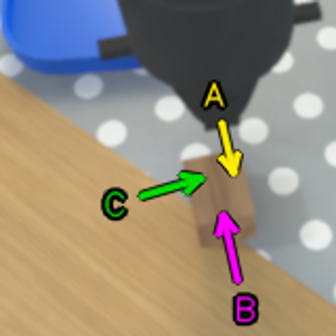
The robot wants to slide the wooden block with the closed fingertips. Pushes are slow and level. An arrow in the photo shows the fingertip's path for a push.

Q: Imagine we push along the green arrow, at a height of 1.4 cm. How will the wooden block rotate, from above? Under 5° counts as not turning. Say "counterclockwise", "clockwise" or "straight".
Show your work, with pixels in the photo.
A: The push goes from (141, 195) to (200, 178).
In the photo, it goes mostly right.
The center of mass is at (219, 198).
The push's line passes above the center of mass.
Pushing right, above the center of mass, turns it clockwise.
Answer: clockwise
